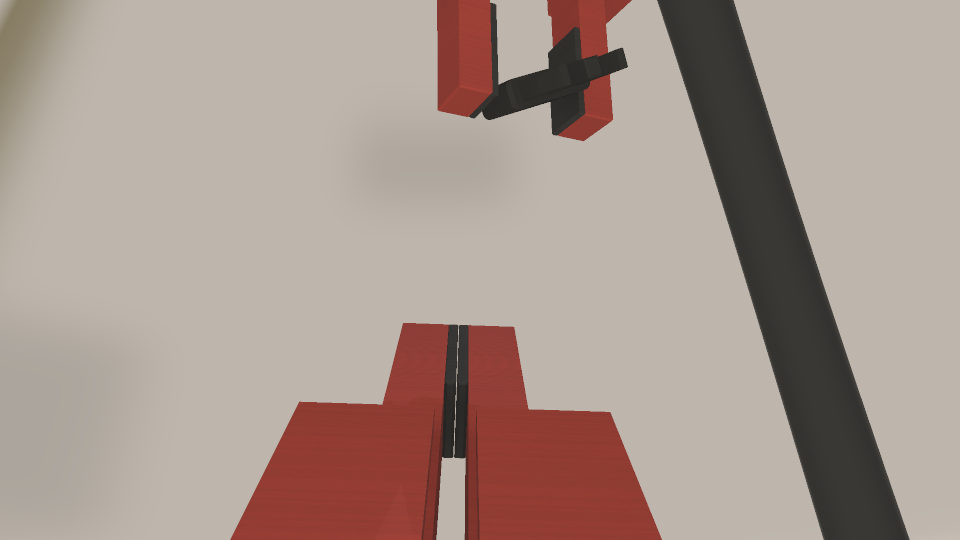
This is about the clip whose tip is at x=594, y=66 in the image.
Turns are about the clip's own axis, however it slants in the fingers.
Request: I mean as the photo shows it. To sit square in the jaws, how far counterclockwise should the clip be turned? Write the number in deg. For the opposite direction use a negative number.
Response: -25.7
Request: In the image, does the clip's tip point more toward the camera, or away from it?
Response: Toward
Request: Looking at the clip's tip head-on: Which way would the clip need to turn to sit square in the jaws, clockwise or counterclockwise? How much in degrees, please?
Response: 25.7 degrees clockwise
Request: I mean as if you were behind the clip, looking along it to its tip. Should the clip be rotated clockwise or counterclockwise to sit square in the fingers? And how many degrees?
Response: 25.7 degrees counterclockwise
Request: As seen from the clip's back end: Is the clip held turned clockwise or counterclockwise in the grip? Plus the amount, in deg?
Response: 25.7 degrees clockwise
